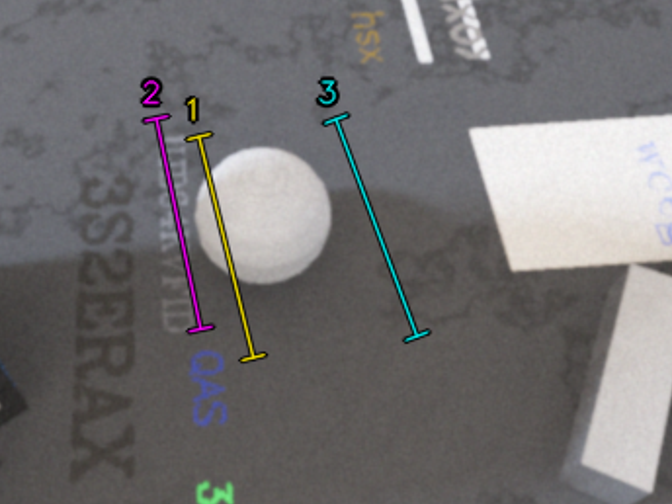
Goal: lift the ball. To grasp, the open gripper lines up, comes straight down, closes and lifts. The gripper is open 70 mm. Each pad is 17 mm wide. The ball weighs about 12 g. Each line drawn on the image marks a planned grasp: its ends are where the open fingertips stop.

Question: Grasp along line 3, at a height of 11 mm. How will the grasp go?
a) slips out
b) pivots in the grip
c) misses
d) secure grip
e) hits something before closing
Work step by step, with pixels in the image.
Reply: Open fingertips: (335, 119) and (416, 336)
Way in: clear.
Between the pads: nothing. They close 4 mm to the side of it.
Answer: c
